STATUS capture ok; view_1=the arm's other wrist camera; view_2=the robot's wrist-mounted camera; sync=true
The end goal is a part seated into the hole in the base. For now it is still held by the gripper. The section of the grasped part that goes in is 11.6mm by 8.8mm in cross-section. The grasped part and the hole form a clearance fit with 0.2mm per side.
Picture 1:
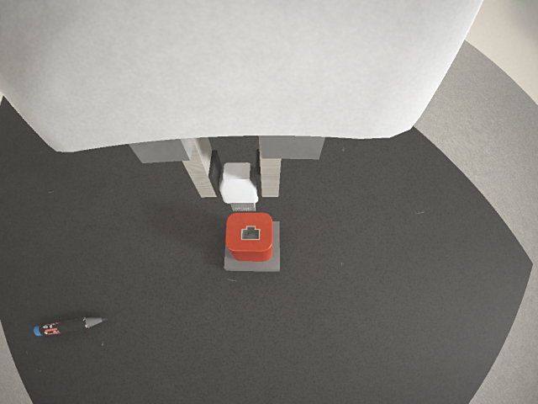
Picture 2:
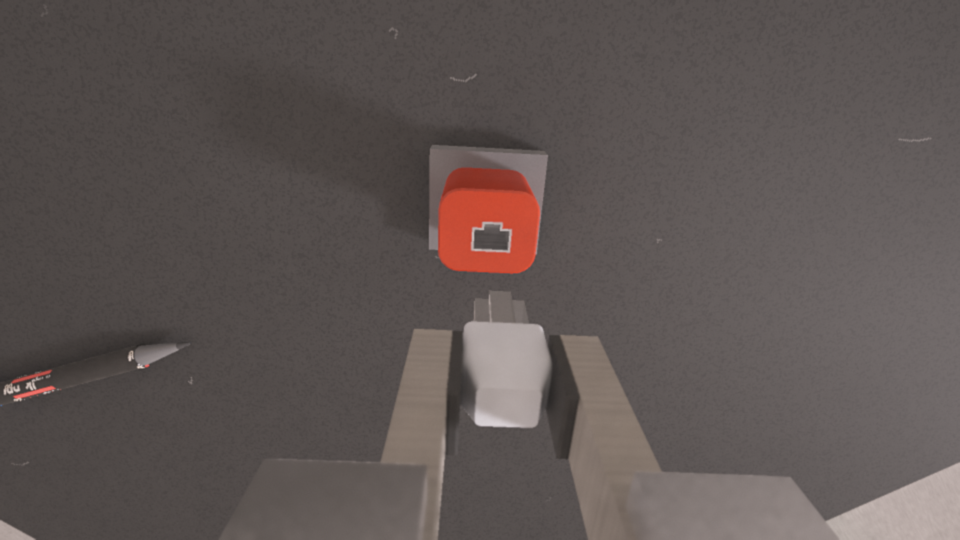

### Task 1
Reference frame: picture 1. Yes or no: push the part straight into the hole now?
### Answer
Yes. It's lined up and straight, so guide it straight in.
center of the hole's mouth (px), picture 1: (250, 234)
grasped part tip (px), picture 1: (244, 205)
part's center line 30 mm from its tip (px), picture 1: (237, 175)
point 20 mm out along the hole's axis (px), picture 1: (248, 224)
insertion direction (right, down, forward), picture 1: [0.00, 0.40, 0.92]
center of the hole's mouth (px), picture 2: (491, 240)
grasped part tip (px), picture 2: (498, 311)
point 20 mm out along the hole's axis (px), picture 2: (493, 262)
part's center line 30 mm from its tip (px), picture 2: (506, 394)
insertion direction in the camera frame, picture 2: [-0.01, -0.40, 0.92]
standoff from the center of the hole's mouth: 50 mm
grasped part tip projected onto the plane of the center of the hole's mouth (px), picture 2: (491, 240)
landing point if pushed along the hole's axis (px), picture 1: (250, 234)
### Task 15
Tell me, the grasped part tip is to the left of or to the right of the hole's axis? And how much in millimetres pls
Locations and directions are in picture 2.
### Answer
0 mm
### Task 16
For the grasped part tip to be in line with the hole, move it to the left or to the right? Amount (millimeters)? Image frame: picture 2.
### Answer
0 mm
